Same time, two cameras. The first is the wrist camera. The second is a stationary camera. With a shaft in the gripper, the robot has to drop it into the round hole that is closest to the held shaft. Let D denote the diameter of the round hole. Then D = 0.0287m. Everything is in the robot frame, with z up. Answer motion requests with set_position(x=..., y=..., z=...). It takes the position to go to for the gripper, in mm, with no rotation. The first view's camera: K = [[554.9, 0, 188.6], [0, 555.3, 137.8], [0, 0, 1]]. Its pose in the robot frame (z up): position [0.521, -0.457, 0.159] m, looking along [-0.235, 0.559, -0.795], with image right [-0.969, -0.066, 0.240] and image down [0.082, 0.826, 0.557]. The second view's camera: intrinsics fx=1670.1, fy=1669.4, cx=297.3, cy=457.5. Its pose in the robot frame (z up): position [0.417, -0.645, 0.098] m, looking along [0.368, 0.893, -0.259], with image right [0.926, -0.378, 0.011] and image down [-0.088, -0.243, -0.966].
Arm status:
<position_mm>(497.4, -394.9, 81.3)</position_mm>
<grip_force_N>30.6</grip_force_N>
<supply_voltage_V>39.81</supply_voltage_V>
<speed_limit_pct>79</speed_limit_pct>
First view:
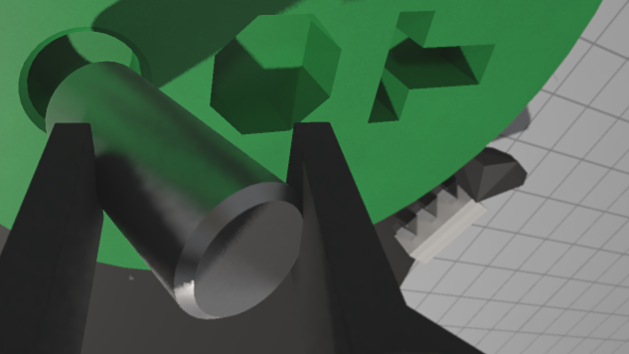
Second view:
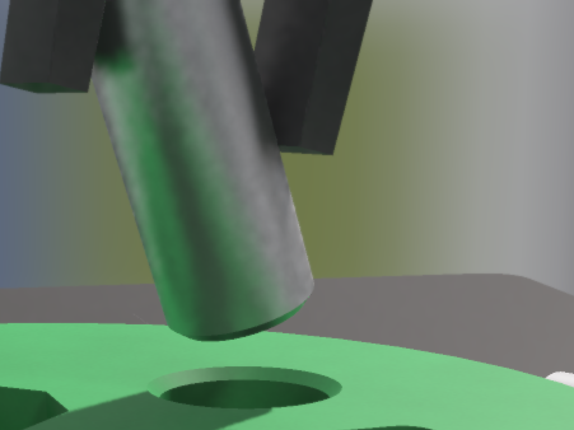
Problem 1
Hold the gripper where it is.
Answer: set_position(x=497.4, y=-394.9, z=81.3)
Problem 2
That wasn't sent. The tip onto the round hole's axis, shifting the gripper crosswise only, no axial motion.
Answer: set_position(x=498.2, y=-393.6, z=81.3)
